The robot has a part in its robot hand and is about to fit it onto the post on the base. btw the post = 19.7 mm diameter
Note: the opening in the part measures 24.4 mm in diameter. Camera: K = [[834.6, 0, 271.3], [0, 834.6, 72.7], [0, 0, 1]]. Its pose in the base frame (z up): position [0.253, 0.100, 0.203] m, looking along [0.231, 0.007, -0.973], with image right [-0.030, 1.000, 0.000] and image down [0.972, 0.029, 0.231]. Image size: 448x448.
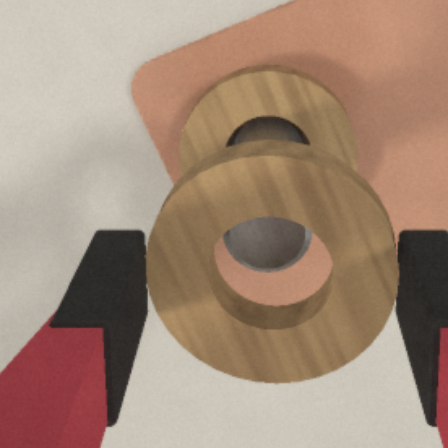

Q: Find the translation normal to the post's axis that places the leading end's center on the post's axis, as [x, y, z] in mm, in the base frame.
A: [1.2, -1.4, 0.0]
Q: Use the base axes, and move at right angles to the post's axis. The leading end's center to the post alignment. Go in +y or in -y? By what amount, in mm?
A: -y, 1.4 mm
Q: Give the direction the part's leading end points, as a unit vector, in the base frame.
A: [-0.05, 0.07, -1.00]
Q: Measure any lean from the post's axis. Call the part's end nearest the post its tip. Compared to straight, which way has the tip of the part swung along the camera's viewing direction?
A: Toward the camera
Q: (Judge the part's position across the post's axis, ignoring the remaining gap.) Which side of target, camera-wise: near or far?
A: Near.
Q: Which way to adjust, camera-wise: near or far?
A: Far.
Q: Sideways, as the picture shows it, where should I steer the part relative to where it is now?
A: Further left
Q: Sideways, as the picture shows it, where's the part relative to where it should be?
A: Too far right
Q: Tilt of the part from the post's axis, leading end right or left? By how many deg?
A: right, 4 degrees
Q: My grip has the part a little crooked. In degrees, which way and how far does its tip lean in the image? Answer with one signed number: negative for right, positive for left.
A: -4°
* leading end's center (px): (273, 252)
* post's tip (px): (267, 234)
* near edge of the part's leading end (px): (274, 139)
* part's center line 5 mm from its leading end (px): (272, 264)
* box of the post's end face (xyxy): [229, 198, 305, 268]
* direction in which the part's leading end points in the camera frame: [0.07, -0.28, 0.96]
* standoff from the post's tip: 11.4 mm
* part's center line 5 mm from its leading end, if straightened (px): (274, 263)
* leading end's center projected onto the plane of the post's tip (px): (273, 229)
